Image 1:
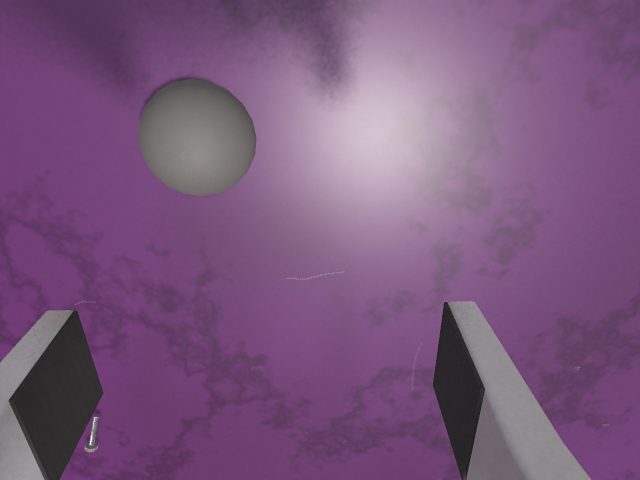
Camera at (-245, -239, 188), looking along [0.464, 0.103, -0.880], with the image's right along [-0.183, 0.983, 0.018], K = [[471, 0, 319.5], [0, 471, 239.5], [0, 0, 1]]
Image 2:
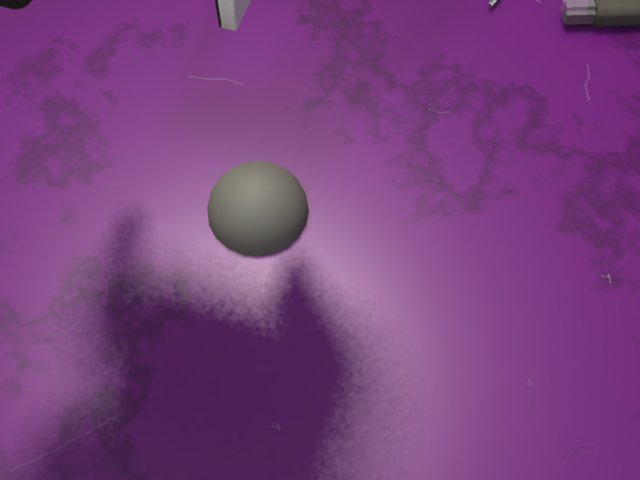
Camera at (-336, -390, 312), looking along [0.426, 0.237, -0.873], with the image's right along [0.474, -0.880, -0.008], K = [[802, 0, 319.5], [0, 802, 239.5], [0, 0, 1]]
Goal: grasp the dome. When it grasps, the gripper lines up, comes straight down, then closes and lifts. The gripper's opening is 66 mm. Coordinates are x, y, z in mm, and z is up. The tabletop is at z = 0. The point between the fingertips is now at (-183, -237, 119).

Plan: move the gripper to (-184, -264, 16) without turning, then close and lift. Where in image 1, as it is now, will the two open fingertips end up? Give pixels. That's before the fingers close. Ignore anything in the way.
(128, 154) and (304, 151)

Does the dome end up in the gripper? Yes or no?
No
